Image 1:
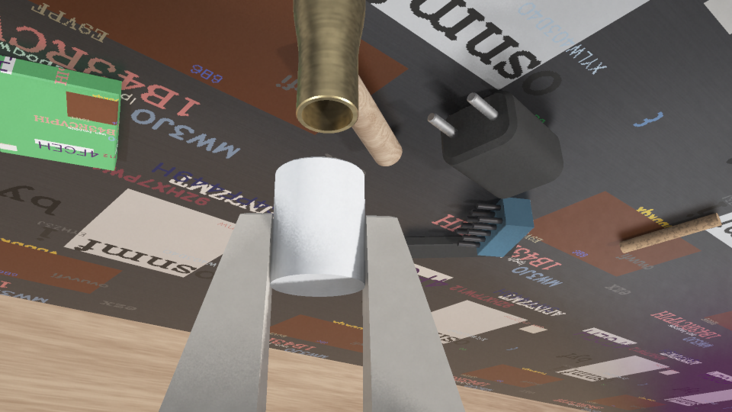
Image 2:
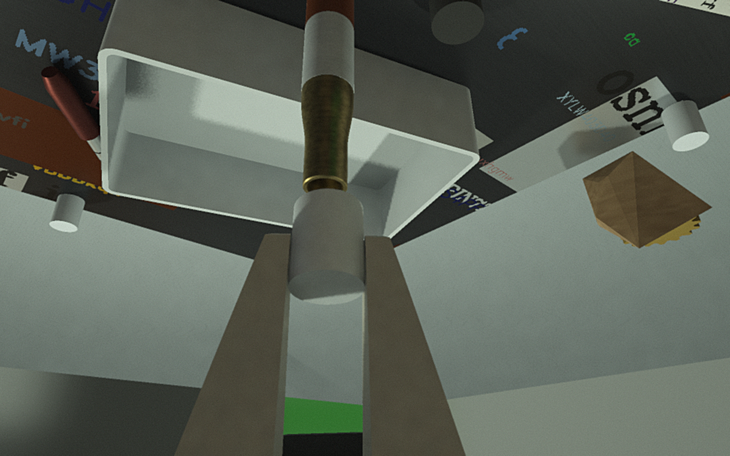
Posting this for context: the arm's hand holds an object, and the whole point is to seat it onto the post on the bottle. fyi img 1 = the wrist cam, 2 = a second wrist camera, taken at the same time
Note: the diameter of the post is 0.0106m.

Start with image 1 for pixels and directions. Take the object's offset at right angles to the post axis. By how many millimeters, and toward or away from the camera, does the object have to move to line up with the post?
5 mm toward the camera.
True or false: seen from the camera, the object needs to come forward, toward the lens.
True
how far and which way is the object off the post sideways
1 mm left
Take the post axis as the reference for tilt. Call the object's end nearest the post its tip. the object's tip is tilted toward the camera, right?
yes
